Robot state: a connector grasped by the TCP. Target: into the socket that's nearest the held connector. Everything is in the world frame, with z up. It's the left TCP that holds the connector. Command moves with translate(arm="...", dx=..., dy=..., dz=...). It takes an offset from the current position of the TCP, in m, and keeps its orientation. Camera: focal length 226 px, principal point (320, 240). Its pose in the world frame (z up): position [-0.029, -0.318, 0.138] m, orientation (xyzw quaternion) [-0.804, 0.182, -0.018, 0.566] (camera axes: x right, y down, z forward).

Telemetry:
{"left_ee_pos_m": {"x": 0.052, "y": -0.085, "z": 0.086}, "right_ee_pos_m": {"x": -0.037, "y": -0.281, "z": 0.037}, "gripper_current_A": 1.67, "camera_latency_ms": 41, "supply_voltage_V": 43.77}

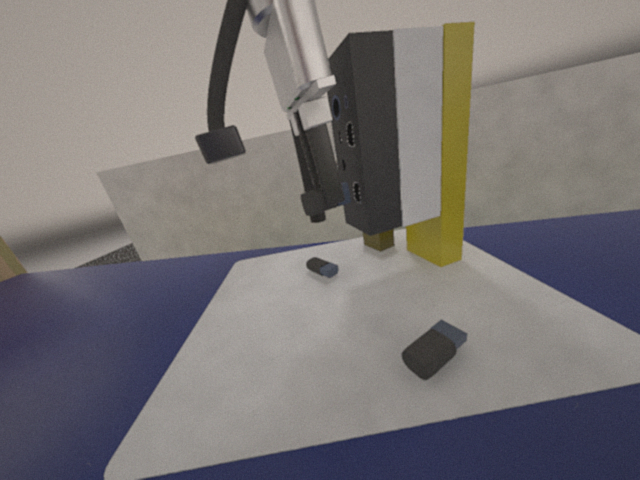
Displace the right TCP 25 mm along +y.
translate(arm="right", dx=0.000, dy=0.025, dz=0.000)
